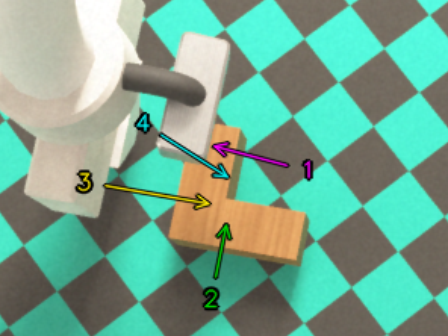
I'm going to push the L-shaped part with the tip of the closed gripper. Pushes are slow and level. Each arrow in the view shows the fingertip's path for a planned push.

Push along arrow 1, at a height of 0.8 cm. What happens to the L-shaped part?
It slides, and turns counterclockwise by about 30° (seen from above).
